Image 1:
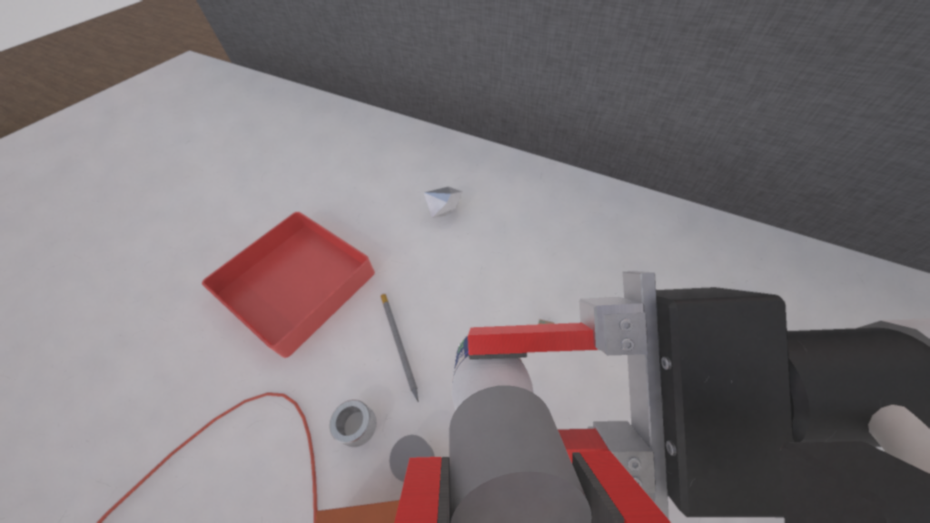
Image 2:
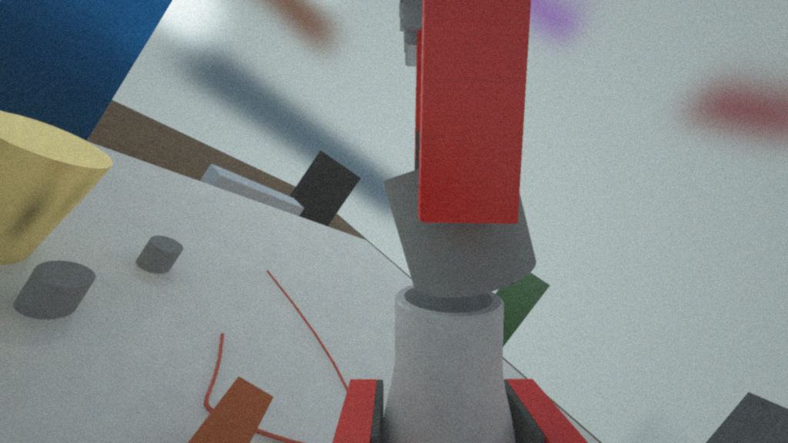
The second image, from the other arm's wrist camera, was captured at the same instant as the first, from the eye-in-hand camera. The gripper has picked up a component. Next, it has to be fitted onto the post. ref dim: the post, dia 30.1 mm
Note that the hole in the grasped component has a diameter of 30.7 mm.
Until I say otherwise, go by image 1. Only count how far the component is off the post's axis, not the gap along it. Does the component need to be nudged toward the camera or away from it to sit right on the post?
Away from it
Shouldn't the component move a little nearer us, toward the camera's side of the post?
No
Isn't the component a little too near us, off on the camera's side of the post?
Yes
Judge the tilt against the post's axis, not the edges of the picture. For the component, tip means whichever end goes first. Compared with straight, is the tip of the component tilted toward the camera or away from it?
The tip is tilted 16.2° toward the camera.
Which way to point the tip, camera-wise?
Away from the camera.
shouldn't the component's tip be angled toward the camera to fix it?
no
